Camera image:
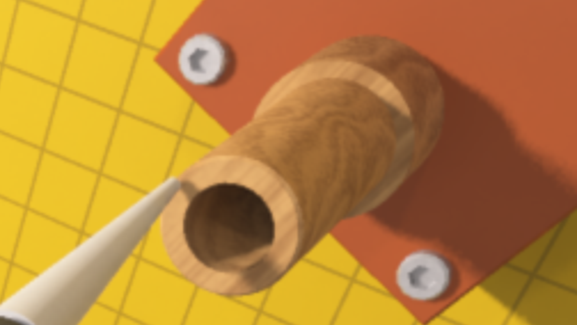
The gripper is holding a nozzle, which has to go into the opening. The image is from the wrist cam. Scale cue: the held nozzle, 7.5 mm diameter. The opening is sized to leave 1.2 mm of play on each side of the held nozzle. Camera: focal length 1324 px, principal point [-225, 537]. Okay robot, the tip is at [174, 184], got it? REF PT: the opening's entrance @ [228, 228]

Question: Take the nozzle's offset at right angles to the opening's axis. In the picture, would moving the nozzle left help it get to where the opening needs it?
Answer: No
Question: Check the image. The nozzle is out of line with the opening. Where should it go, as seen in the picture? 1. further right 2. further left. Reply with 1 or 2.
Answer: 1
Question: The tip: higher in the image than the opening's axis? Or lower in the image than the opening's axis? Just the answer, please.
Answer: higher
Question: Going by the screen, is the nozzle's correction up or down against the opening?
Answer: The correction is down on the screen.
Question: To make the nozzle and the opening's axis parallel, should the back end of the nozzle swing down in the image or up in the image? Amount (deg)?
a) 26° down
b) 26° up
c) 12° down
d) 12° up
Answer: d
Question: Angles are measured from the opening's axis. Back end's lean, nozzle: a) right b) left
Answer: b
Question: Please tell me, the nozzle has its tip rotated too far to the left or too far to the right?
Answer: Too far to the right.
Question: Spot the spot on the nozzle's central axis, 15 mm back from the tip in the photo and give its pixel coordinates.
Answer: [101, 257]
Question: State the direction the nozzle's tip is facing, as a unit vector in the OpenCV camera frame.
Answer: [0.63, -0.62, 0.47]
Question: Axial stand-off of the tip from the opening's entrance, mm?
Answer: 1.2 mm
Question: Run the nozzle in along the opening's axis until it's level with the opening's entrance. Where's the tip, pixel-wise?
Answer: [179, 180]
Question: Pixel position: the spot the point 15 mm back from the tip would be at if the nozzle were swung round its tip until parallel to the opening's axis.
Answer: [112, 230]
